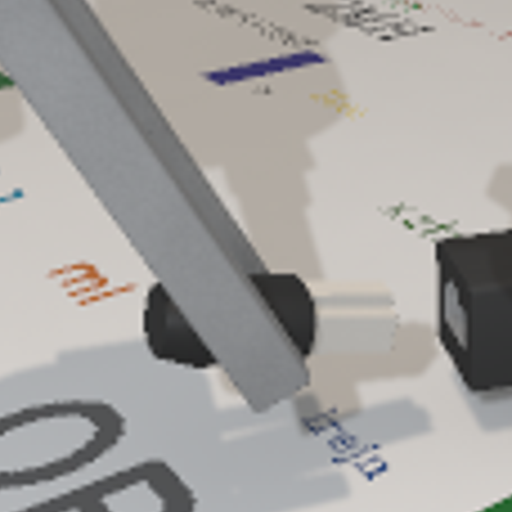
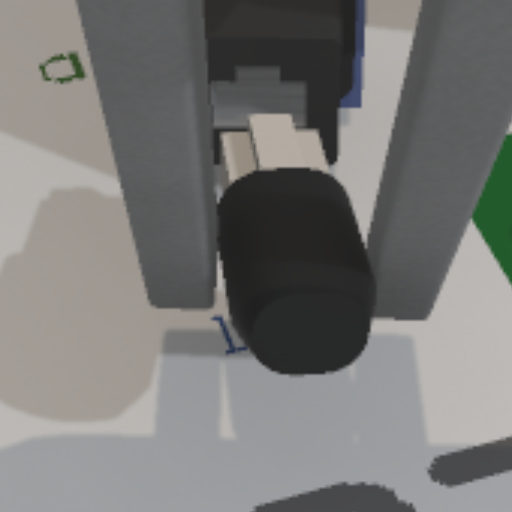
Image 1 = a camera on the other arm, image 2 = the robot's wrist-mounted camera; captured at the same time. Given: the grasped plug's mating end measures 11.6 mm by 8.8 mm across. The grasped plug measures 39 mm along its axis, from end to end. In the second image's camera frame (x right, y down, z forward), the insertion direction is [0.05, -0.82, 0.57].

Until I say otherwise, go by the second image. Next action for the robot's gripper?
Swing the grasped plug's tail end 8° left and 14° farther from the camera, pivoting on its tip. Turn it 3° counterclockwise, as seen from its tail end. Move the grasped plug 2 mm left and 3 mm farther from the camera. Then slide it straight in.
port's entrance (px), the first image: (453, 314)
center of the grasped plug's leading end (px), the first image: (382, 316)
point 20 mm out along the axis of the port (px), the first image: (340, 332)
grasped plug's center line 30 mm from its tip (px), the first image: (210, 320)
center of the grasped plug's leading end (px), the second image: (268, 155)
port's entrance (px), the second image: (258, 104)
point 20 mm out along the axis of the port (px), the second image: (251, 211)
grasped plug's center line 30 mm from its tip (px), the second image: (299, 287)
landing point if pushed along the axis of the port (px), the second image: (272, 87)
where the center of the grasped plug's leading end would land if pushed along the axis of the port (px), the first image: (456, 304)
